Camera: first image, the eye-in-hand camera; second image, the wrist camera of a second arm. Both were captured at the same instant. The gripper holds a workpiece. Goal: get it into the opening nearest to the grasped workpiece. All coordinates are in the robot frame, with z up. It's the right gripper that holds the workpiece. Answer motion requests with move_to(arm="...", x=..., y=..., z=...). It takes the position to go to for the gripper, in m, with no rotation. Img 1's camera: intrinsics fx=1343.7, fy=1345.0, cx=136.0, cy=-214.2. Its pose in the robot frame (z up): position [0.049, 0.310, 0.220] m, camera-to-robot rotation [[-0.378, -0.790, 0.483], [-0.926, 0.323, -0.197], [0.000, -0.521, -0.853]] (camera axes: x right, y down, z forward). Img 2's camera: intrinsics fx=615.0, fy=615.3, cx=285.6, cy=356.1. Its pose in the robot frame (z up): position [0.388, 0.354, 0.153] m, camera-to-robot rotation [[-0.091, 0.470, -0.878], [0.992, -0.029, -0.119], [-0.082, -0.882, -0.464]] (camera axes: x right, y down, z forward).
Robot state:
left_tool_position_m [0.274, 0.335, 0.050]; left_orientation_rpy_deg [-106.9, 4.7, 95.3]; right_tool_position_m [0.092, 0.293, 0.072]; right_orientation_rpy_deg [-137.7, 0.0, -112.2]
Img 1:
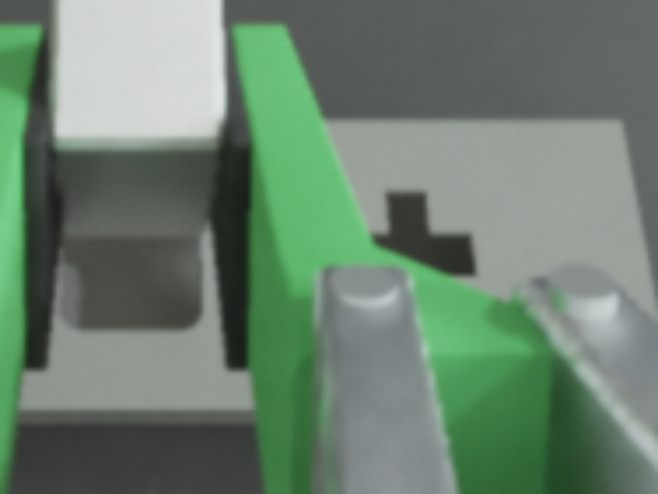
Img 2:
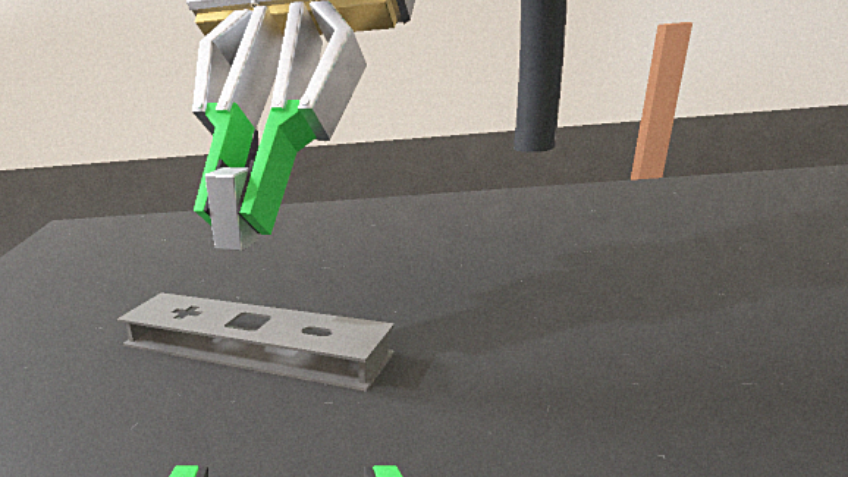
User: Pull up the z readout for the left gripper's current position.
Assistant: 0.050
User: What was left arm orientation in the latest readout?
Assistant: [-106.9, 4.7, 95.3]
